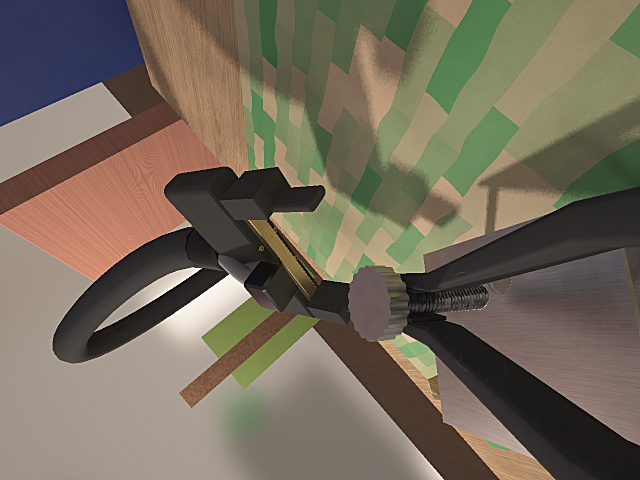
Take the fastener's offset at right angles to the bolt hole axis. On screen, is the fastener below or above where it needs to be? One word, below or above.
below
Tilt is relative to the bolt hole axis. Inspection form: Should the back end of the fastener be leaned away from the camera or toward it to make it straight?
The back end should be leaned 9° away from the camera.
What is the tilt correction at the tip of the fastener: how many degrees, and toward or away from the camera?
9° toward the camera
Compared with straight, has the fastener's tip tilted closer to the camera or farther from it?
Farther from the camera.
